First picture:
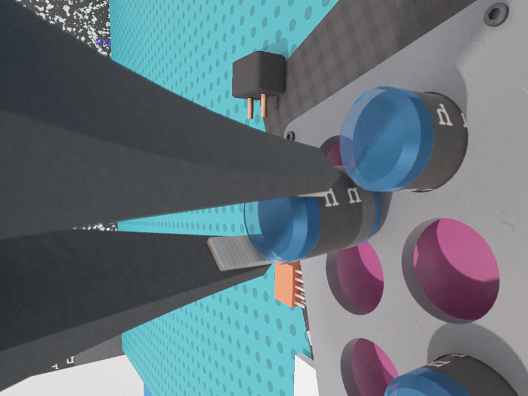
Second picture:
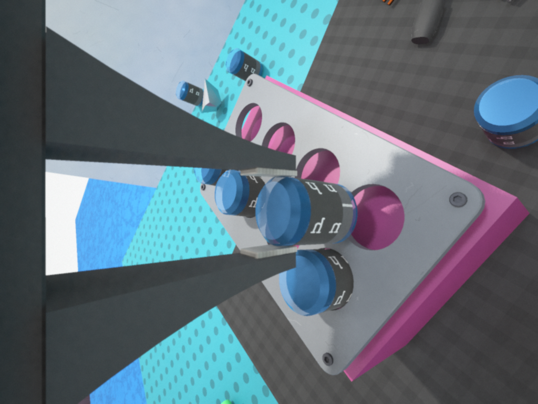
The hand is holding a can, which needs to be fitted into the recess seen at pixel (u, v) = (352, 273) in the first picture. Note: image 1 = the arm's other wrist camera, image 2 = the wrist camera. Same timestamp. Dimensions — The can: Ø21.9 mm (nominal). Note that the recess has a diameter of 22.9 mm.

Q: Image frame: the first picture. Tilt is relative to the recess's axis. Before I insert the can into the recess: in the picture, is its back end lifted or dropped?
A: Dropped
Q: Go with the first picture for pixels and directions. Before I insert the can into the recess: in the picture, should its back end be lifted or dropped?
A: Lifted
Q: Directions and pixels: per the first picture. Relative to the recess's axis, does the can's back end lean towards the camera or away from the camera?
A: towards
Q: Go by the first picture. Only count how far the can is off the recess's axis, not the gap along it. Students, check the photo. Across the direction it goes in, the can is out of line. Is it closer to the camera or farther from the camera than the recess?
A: Closer
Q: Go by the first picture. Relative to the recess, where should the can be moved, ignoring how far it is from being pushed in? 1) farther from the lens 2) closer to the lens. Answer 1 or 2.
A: 1
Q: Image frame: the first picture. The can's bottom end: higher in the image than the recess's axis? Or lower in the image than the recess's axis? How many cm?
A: higher, 1.88 cm
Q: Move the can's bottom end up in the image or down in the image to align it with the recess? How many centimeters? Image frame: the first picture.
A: down, 1.88 cm
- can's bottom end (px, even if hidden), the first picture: [351, 205]
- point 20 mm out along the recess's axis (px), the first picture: [294, 284]
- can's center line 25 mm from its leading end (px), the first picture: [282, 215]
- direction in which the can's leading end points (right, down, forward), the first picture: [0.78, -0.08, 0.62]
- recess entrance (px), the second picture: [315, 175]
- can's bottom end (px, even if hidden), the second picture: [335, 213]
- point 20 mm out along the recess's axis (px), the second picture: [282, 165]
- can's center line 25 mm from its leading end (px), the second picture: [283, 210]
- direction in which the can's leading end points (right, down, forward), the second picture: [0.80, 0.07, 0.59]
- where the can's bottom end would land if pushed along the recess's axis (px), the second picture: [339, 213]
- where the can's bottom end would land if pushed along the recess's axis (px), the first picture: [357, 205]
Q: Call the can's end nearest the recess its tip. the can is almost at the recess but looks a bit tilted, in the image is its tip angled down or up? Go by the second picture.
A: its tip is angled up.
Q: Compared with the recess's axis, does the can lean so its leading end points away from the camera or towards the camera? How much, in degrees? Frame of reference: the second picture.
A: towards, 7 degrees
